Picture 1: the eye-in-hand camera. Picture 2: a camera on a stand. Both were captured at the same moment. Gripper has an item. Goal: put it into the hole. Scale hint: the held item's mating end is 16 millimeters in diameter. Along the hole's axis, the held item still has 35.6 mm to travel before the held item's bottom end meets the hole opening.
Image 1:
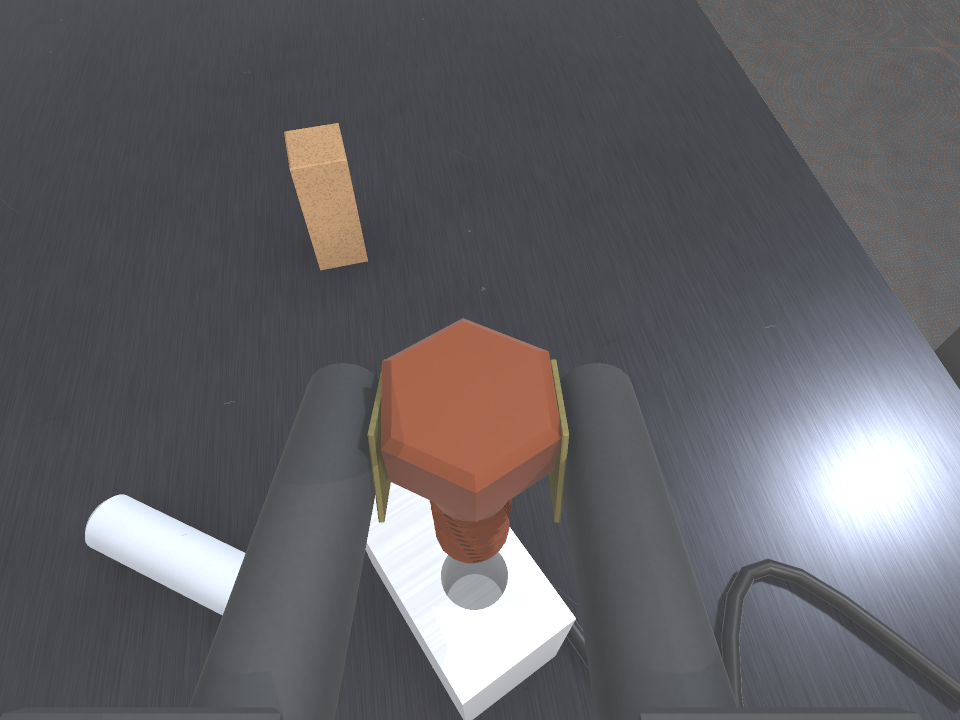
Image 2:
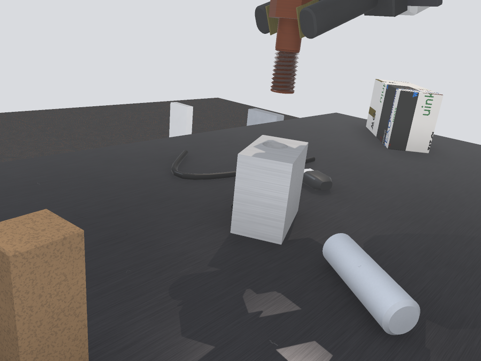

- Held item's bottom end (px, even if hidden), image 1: [471, 527]
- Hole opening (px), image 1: [474, 574]
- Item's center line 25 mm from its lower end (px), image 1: [470, 481]
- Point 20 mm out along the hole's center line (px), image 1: [473, 551]
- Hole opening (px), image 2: [275, 145]
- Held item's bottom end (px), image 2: [282, 91]
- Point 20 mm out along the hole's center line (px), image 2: [278, 115]
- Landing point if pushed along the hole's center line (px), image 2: [275, 145]
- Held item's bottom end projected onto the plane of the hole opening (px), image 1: [473, 574]
